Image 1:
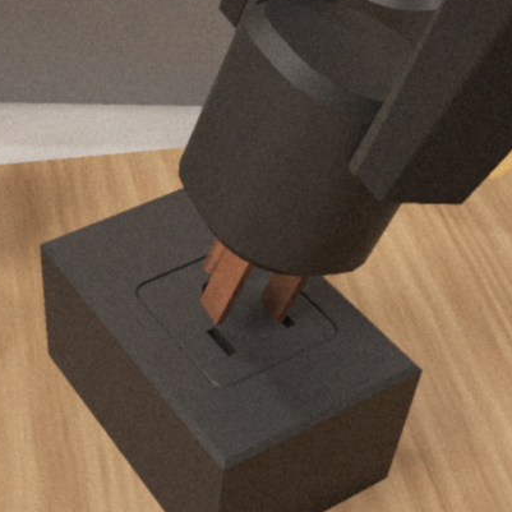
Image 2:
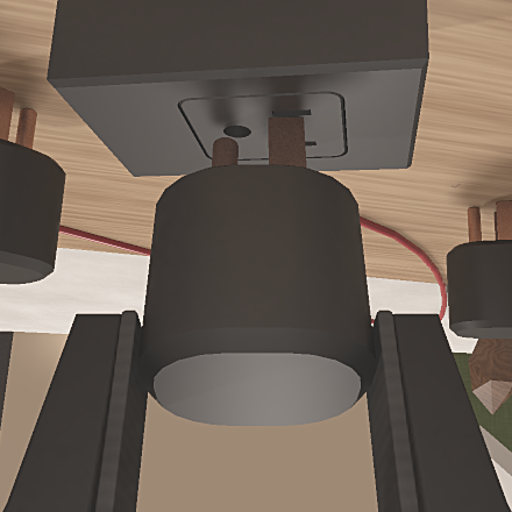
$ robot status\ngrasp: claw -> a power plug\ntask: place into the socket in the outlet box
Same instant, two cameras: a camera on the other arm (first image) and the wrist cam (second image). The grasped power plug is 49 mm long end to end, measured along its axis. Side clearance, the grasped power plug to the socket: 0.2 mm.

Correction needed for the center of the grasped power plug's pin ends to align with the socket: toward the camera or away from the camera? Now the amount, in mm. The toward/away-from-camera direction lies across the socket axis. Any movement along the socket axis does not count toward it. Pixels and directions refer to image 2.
toward, 0.5 mm
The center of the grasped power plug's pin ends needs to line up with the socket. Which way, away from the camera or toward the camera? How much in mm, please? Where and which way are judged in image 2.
toward, 0.5 mm
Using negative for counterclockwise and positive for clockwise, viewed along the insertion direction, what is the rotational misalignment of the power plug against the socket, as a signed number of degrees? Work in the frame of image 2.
+9°
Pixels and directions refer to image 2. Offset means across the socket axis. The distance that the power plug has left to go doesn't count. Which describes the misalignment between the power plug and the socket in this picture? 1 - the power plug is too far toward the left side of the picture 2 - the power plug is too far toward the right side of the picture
1
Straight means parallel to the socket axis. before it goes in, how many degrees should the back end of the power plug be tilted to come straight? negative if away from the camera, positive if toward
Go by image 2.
-19°
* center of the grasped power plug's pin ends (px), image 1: [228, 292]
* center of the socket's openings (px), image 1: [234, 309]
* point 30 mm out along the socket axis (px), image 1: [249, 177]
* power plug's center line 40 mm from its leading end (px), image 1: [328, 102]
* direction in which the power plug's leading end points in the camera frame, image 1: [-0.30, 0.70, 0.65]
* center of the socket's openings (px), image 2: [268, 130]
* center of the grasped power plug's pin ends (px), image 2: [257, 144]
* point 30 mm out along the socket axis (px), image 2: [262, 287]
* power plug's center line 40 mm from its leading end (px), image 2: [257, 336]
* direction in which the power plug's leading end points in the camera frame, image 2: [0.00, -0.82, 0.57]
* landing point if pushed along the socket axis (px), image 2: [257, 131]
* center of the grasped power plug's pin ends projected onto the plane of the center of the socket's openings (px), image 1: [226, 303]
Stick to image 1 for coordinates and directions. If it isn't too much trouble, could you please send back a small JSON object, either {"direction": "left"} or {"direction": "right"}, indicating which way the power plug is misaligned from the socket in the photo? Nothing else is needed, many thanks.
{"direction": "left"}
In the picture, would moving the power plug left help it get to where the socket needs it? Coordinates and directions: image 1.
No
